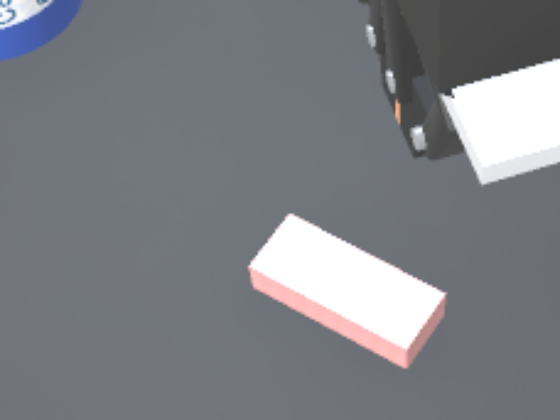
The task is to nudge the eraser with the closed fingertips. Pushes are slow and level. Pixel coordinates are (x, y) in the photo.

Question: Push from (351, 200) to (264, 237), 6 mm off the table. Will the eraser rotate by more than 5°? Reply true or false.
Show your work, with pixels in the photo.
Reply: In the photo, it goes mostly left.
The center of mass is at (347, 290).
The push's line passes above the center of mass.
Pushing left, above the center of mass, turns it counterclockwise.
Answer: true
